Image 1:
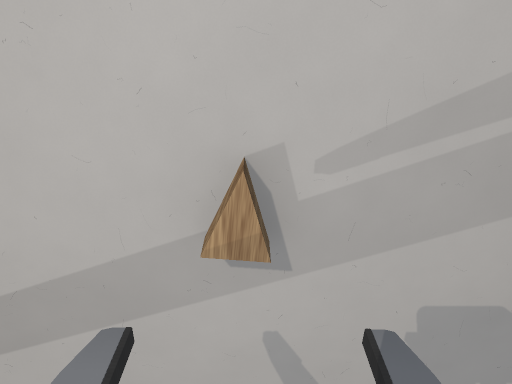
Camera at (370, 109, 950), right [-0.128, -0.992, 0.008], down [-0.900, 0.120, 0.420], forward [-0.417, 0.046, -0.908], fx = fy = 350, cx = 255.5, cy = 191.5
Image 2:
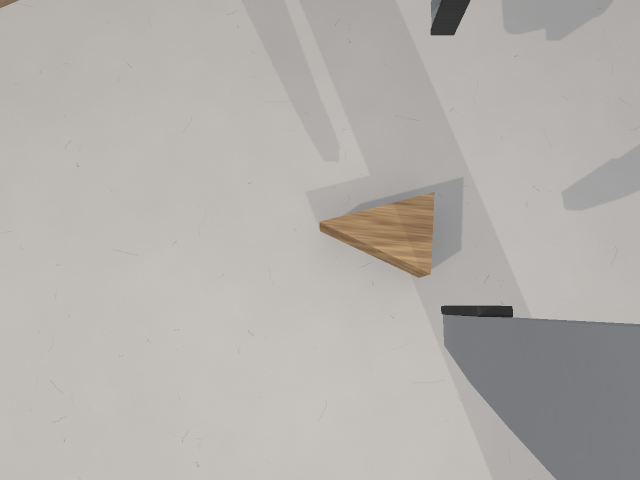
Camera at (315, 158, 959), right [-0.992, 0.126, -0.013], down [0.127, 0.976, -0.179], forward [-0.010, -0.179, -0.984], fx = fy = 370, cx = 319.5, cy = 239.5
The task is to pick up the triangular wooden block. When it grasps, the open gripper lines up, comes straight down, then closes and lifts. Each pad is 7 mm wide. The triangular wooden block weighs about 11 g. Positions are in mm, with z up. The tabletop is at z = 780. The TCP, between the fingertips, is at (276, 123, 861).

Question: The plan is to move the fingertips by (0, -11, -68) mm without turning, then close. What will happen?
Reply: It's held firmly, and lifts cleanly.

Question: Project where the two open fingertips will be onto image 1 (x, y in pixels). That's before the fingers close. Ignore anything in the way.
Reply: (195, 228) and (347, 230)
